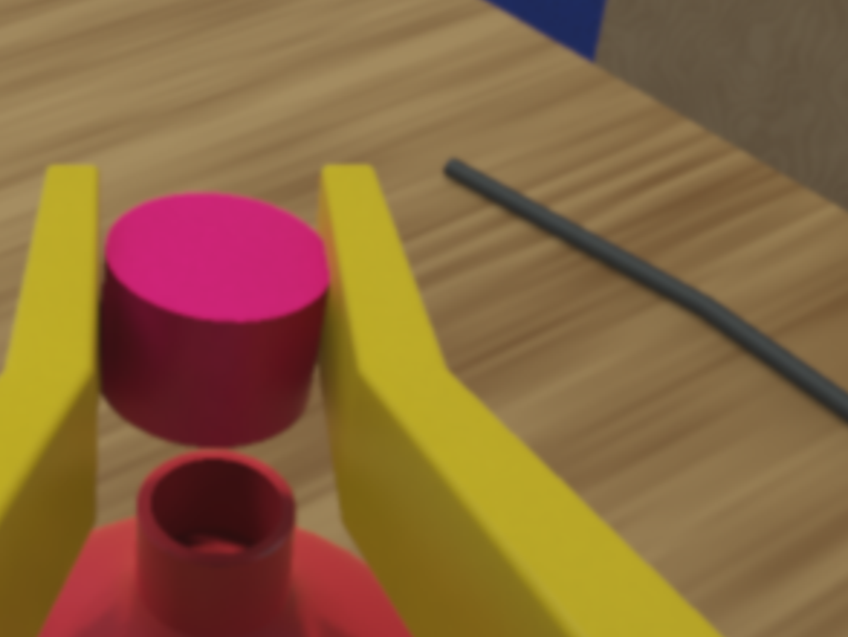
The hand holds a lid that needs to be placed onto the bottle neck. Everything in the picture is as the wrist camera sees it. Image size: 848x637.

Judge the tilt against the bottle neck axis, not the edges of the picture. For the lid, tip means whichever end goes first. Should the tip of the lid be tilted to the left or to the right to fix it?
The tip should be tilted to the right.
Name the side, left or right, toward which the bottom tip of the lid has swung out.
left
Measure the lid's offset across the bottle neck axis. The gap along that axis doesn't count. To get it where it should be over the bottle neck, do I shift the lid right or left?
right
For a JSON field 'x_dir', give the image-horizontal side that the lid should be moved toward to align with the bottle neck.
right
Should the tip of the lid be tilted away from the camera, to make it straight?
Yes
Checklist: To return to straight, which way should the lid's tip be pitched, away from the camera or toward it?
The tip should be pitched 3.3° away from the camera.
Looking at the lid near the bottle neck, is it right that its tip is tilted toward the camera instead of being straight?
Yes
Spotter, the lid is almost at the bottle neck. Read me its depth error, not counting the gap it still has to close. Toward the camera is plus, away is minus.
+1.0 mm
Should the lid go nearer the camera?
No
